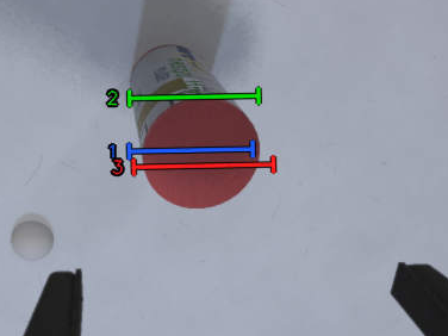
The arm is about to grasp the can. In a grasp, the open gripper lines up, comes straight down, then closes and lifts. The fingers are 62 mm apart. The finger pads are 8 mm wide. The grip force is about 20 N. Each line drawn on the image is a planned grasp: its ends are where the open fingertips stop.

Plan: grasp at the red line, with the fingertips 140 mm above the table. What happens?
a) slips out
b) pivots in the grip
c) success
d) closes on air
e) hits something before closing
d
